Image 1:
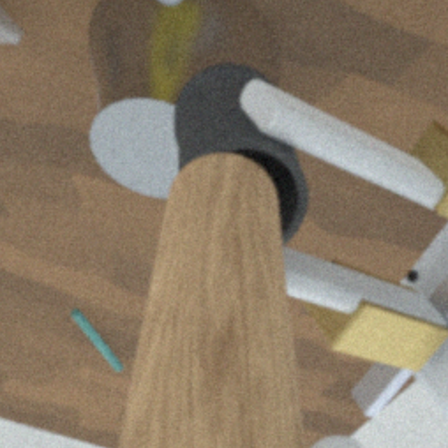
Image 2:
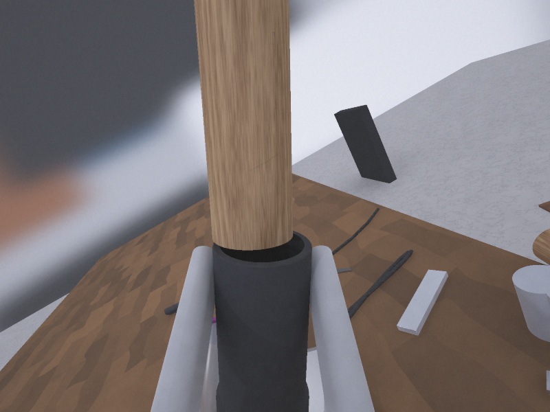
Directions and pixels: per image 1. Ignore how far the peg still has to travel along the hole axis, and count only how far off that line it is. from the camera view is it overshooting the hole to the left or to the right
to the left
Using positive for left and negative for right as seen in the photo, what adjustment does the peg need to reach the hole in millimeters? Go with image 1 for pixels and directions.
-5 mm
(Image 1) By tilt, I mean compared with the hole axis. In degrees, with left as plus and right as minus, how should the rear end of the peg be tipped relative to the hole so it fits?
-4°
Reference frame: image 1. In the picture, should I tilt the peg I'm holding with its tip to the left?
Yes
